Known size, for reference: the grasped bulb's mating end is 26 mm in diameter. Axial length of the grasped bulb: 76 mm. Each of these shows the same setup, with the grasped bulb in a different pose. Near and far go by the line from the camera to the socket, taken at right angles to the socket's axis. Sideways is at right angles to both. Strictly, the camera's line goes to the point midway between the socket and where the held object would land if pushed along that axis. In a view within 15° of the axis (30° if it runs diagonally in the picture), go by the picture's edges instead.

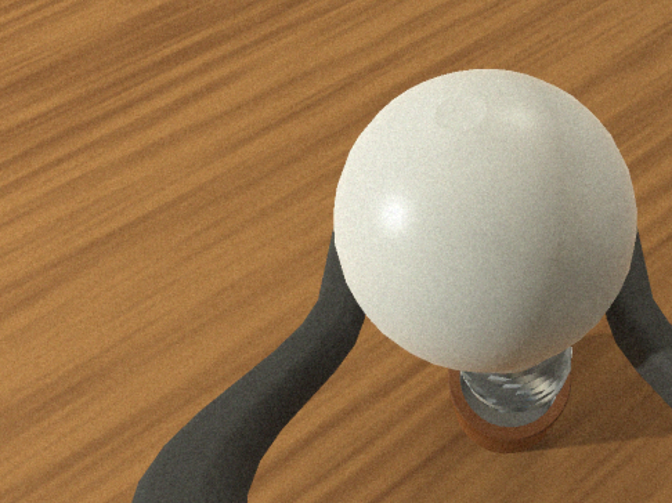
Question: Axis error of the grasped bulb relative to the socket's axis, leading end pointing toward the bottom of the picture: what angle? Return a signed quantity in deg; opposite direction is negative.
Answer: +8
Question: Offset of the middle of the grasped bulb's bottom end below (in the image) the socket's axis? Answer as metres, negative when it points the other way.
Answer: +0.0021
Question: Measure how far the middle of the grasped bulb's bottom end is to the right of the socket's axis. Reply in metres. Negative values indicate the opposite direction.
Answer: +0.0005
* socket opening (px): (509, 375)

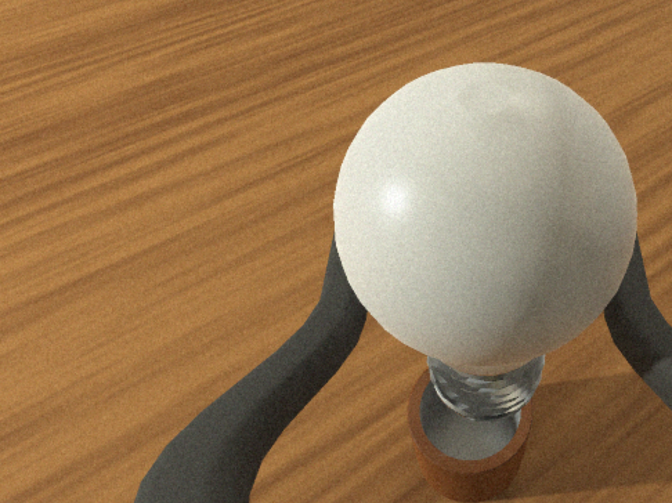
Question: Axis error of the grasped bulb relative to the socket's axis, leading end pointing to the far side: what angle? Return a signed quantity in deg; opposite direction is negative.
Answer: 0
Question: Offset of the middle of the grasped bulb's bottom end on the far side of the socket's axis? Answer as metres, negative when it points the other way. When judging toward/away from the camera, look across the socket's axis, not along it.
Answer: -0.0002
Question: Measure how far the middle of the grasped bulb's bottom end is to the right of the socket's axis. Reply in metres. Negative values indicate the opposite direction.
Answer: +0.0035
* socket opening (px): (470, 408)

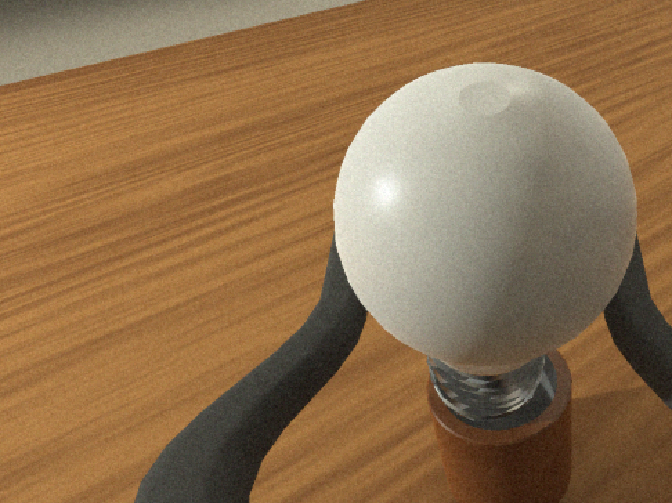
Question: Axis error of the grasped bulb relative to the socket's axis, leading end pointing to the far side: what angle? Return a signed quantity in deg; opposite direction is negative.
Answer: +18
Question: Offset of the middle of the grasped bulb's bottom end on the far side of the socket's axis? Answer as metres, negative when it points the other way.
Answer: +0.0006
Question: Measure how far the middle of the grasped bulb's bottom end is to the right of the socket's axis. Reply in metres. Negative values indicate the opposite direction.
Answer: -0.0026
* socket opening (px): (498, 380)

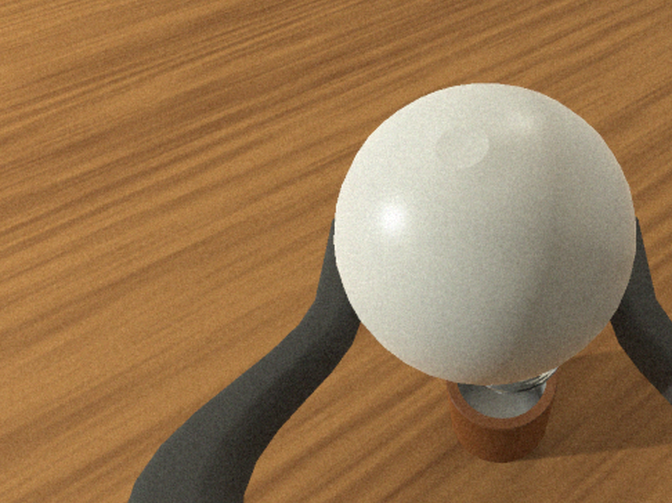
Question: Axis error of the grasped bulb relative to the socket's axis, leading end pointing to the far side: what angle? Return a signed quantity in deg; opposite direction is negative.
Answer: +10
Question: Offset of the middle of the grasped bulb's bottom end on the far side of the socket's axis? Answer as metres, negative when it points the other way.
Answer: -0.0077
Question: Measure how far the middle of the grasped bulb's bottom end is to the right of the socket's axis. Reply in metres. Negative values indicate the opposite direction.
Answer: +0.0022
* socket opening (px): (501, 373)

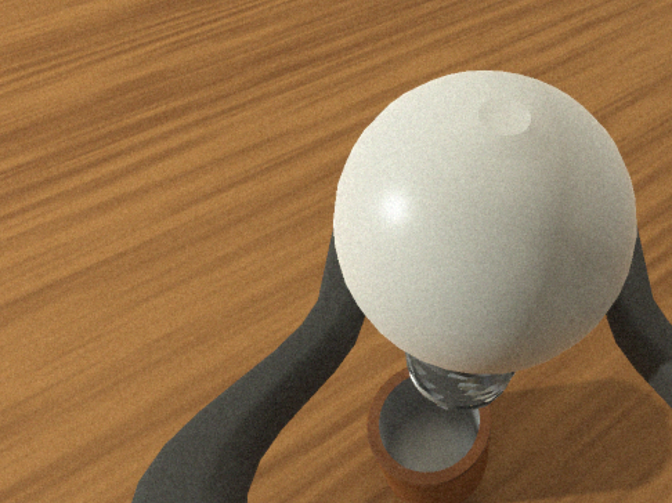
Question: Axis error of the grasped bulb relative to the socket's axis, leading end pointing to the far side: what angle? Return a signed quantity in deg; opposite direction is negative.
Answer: +3
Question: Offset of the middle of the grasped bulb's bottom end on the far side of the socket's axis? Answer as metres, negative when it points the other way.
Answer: +0.0039
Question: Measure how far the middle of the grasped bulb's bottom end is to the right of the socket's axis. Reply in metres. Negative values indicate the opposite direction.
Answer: +0.0092
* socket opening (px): (429, 419)

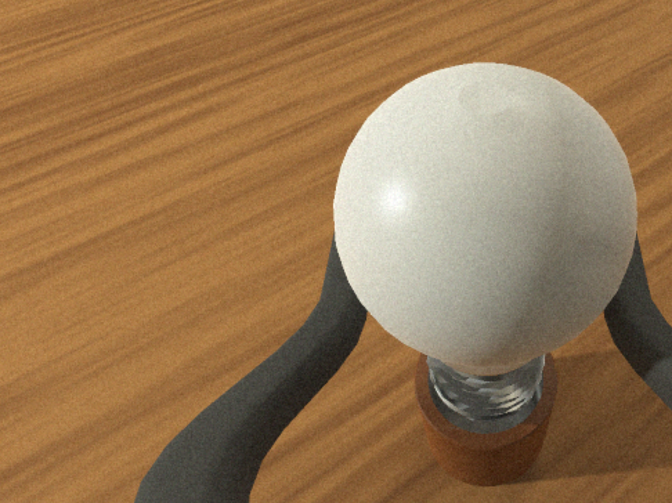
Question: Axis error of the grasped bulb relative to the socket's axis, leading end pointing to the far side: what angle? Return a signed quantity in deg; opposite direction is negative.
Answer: 0
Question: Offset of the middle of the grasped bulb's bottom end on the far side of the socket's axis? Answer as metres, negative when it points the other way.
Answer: 0.0000
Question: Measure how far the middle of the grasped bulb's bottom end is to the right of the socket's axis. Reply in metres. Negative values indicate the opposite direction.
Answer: 0.0000
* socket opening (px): (485, 375)

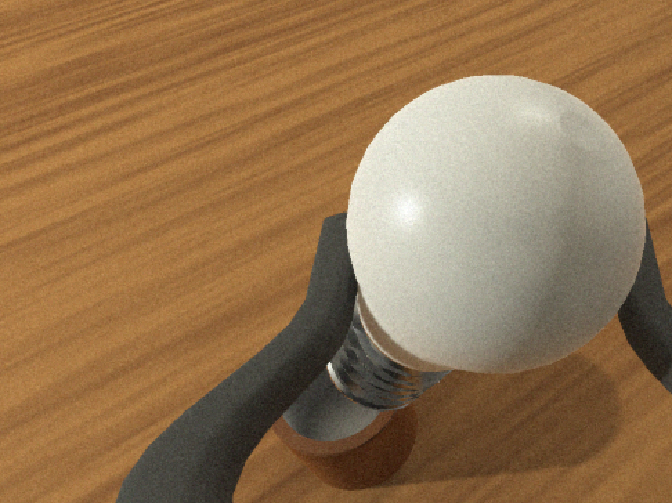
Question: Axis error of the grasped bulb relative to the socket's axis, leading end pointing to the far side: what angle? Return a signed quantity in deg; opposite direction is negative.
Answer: +16
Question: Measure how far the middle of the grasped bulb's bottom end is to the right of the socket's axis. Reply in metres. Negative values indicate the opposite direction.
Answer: +0.0118
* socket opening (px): (335, 385)

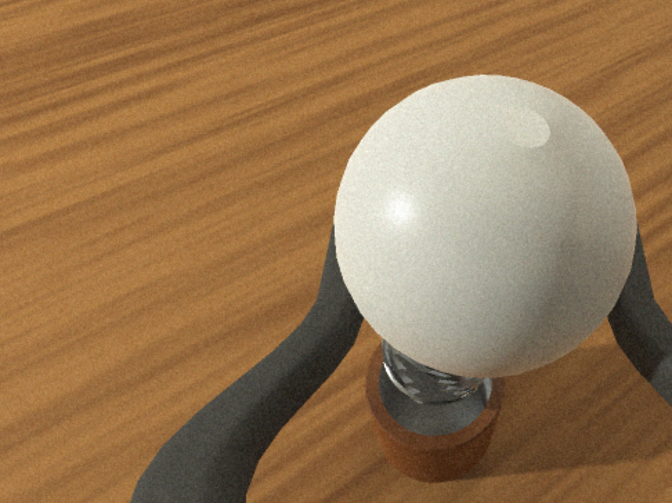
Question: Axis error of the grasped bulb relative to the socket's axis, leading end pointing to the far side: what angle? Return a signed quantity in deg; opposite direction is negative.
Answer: +4
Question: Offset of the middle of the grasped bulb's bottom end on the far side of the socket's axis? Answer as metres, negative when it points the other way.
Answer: +0.0034
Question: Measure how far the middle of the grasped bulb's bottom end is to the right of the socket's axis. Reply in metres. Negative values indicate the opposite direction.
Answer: +0.0001
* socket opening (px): (436, 378)
